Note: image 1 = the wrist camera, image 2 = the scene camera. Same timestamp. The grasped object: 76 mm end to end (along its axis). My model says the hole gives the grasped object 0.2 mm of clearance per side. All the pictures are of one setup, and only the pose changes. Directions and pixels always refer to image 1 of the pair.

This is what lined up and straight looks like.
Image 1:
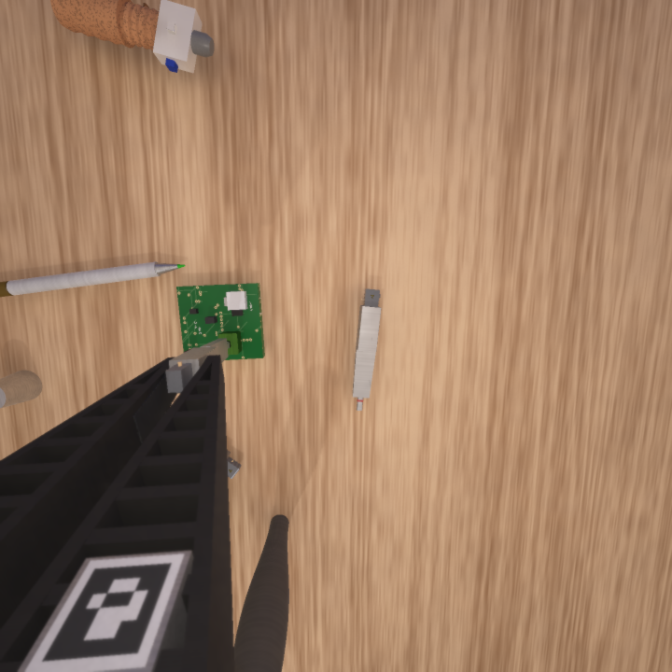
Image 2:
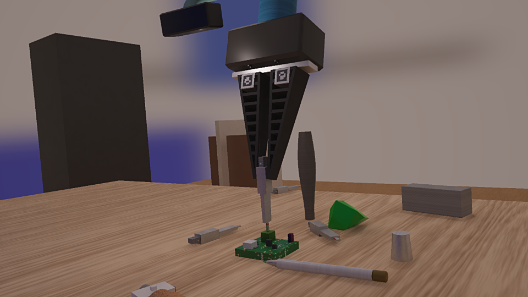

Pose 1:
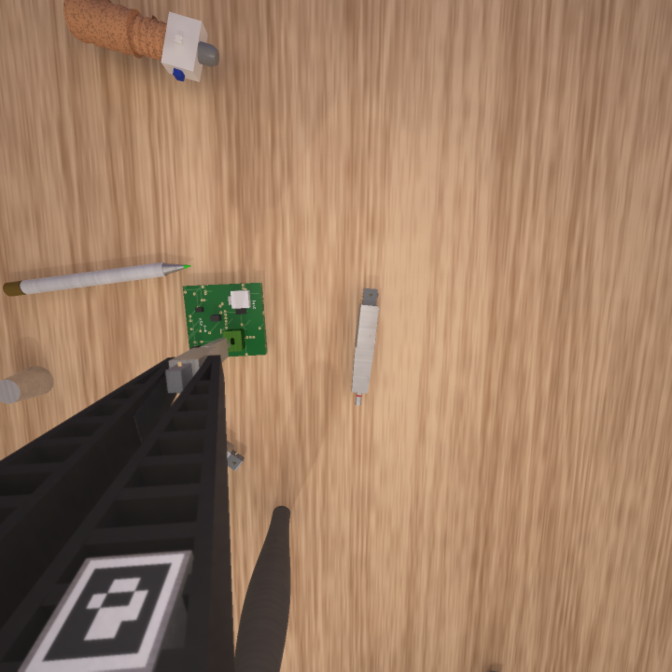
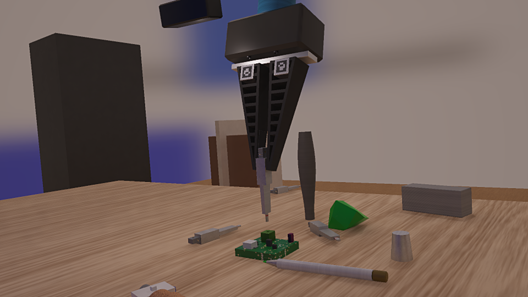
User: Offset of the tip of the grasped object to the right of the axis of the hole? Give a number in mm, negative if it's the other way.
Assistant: 0.0

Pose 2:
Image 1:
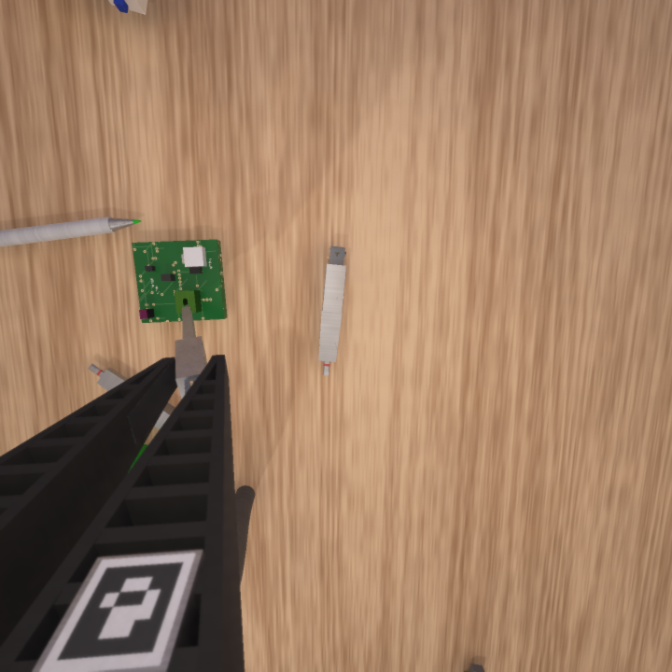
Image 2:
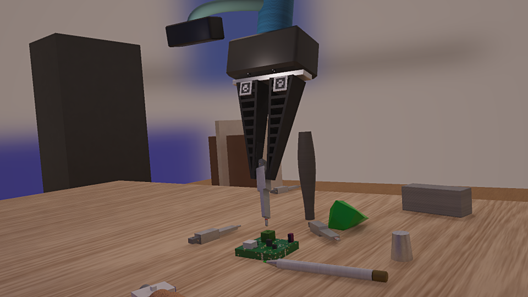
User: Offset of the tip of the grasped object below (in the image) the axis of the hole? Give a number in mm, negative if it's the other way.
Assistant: 3.1

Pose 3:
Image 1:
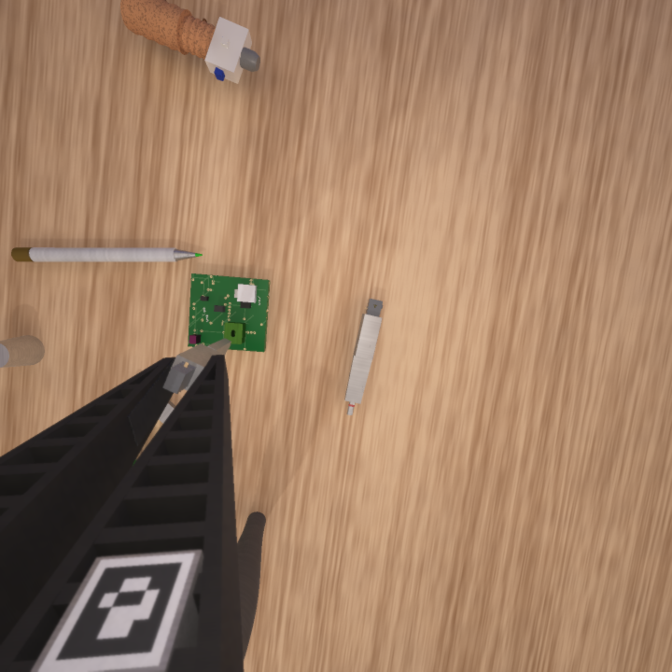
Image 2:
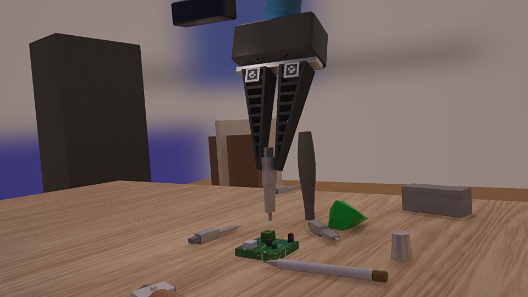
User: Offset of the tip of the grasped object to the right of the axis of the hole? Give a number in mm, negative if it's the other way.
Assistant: -0.5

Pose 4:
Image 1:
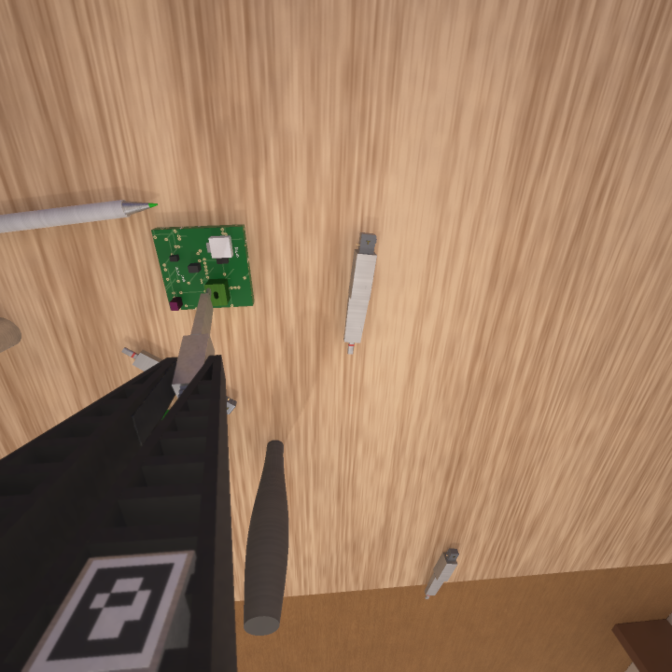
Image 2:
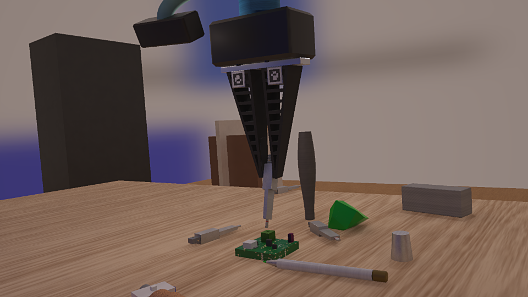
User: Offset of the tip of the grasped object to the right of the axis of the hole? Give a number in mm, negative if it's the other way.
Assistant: -1.9

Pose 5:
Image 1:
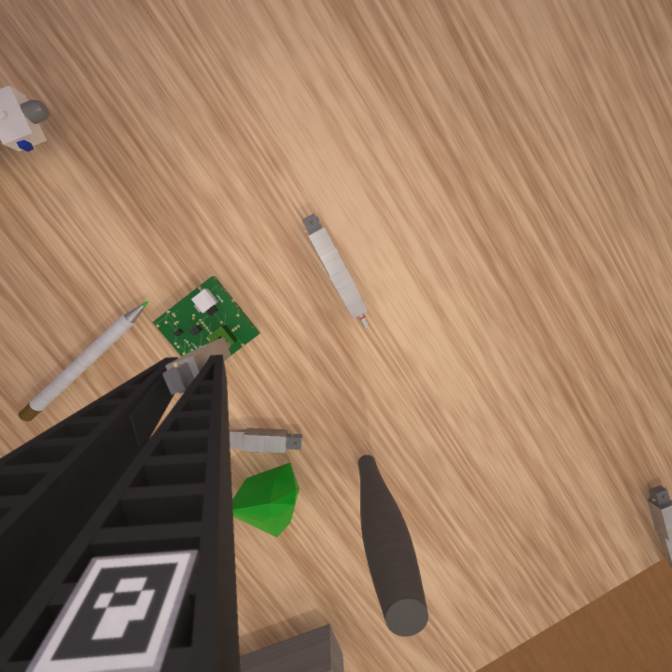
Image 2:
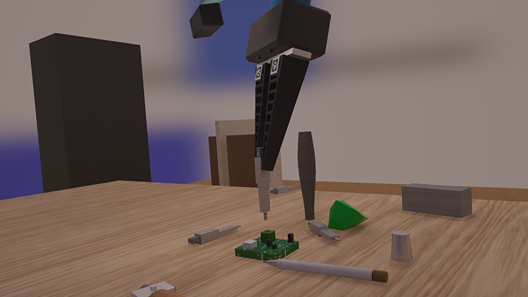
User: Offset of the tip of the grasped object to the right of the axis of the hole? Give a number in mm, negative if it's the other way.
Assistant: 6.9
